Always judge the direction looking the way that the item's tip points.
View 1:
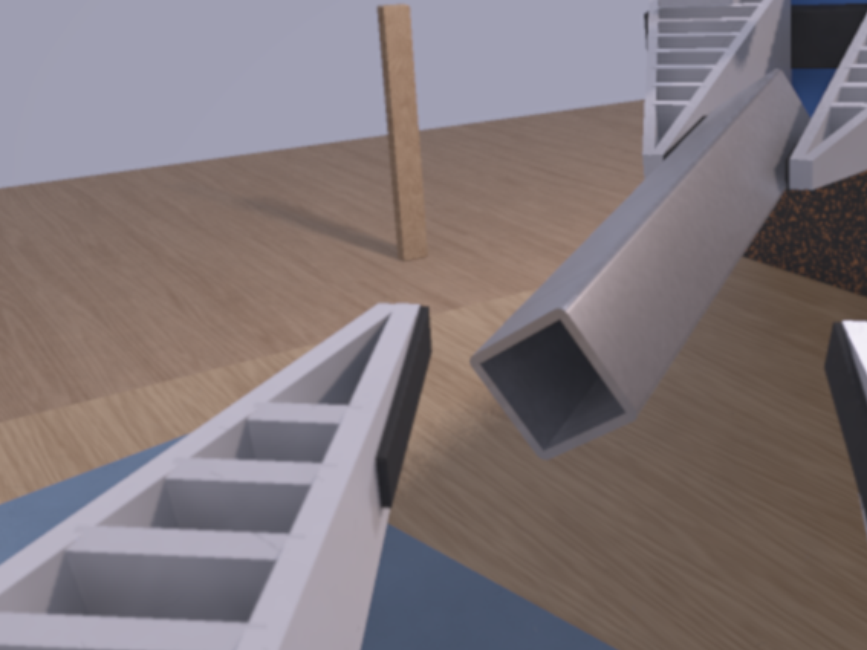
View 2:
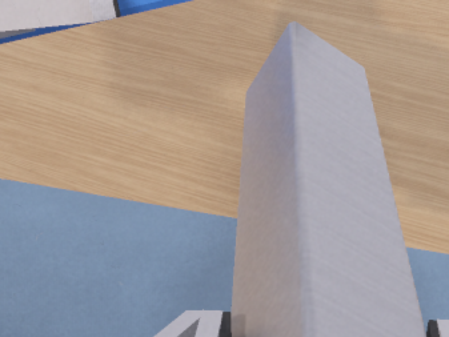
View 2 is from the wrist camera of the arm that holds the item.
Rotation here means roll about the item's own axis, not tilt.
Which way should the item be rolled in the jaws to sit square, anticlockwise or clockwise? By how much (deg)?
Anticlockwise, 31.5 degrees
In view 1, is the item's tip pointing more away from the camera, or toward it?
Toward
